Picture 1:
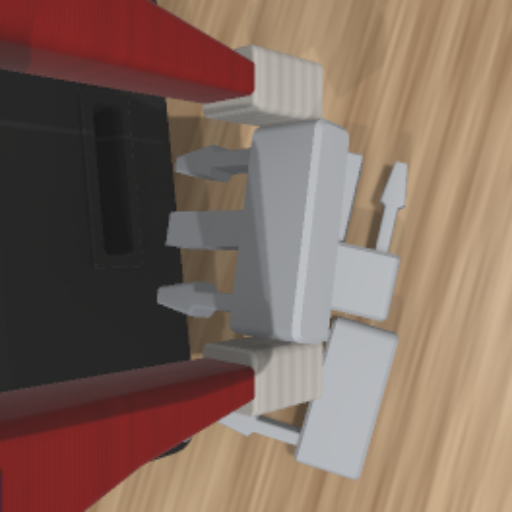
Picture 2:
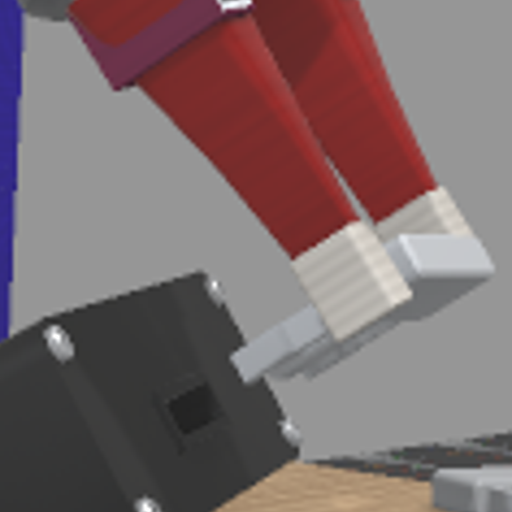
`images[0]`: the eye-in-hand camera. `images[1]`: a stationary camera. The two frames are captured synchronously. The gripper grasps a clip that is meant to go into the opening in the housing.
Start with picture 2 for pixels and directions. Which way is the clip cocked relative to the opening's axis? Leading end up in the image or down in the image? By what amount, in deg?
Down, 4°
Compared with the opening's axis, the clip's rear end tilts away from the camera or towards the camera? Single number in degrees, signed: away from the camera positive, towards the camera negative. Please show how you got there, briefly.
If it were straight, the clip would be seen about 77° from end-on
It's seen about 68° from end-on
Its rear end leans 77 - 68 = 9° towards the camera, so its leading end points away from the camera
Answer: -9
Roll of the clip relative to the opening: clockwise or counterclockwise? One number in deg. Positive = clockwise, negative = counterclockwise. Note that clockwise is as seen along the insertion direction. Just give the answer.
9
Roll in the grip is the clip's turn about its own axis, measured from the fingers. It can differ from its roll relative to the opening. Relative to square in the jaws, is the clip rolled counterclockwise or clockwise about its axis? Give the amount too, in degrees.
Clockwise, 9°
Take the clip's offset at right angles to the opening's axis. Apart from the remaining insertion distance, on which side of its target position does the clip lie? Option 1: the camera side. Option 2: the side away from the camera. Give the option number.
1
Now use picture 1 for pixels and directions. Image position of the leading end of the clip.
(178, 230)
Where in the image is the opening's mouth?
(113, 177)
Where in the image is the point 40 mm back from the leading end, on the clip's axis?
(315, 230)
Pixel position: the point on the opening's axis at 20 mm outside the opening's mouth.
(167, 159)
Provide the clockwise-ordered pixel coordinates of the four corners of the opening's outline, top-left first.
(91, 99), (120, 104), (134, 254), (104, 255)
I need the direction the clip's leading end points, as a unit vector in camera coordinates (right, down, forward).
[-0.76, 0.00, 0.65]
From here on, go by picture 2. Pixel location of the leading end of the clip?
(272, 367)
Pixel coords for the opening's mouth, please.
(195, 408)
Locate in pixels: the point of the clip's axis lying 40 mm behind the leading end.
(441, 260)
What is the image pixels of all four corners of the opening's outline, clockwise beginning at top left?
(164, 400), (206, 381), (224, 415), (183, 436)
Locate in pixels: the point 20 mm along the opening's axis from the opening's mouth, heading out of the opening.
(282, 361)
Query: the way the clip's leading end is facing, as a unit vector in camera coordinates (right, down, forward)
[-0.75, 0.50, 0.42]
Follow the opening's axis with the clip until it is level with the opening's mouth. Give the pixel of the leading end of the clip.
(177, 417)
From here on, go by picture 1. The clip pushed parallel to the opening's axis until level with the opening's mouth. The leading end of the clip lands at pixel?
(119, 244)
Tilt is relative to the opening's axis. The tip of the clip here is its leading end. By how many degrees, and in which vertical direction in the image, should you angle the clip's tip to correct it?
7° down
